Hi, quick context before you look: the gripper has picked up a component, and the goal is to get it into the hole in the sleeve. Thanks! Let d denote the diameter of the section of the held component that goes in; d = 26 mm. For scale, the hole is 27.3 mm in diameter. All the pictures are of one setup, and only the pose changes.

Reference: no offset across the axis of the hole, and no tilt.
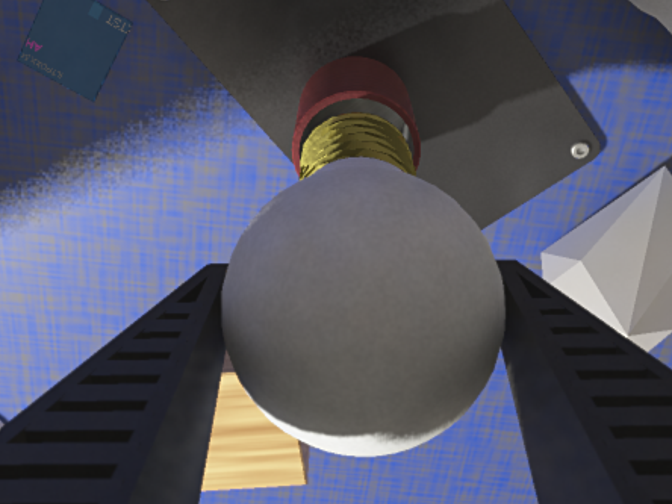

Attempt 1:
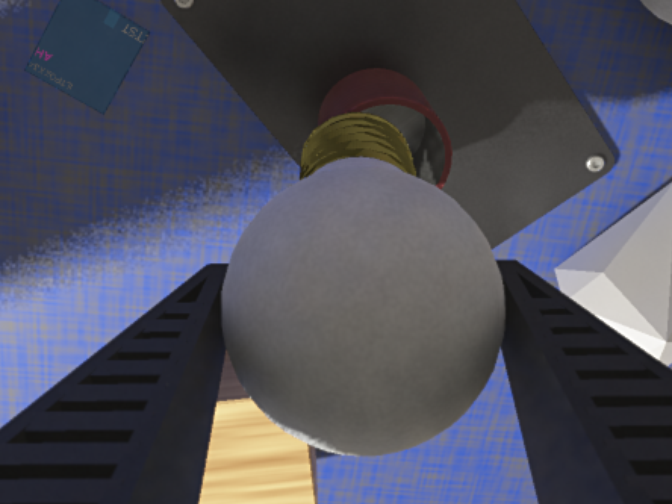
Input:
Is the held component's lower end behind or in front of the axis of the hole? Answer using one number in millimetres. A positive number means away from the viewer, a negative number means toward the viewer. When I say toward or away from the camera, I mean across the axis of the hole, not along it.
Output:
-2.5

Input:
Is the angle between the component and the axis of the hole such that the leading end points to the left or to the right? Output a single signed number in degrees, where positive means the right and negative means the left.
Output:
4.8

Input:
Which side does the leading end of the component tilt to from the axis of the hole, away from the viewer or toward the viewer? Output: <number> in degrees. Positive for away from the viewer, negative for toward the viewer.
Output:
-2.6
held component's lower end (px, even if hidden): (356, 161)
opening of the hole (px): (387, 160)

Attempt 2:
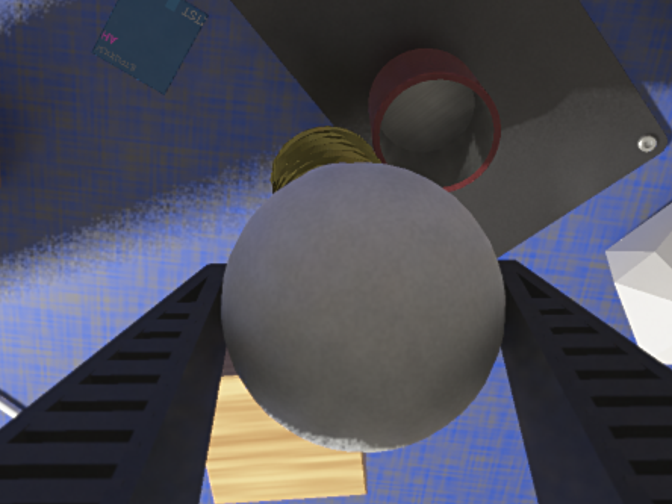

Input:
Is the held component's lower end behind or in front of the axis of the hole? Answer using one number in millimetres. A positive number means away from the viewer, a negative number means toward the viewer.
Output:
3.2

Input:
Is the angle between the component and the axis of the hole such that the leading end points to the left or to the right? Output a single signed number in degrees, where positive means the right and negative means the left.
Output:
-7.6
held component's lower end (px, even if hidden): (325, 176)
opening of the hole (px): (436, 135)

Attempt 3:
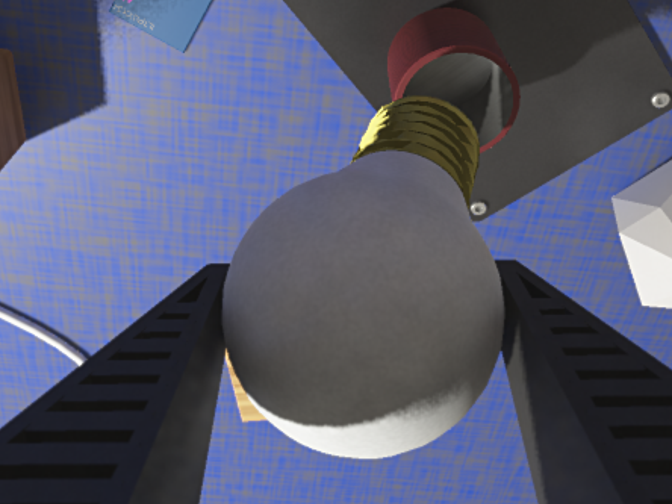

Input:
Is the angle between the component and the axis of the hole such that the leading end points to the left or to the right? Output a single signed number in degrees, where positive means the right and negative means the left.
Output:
15.7
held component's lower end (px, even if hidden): (423, 144)
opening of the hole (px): (456, 105)
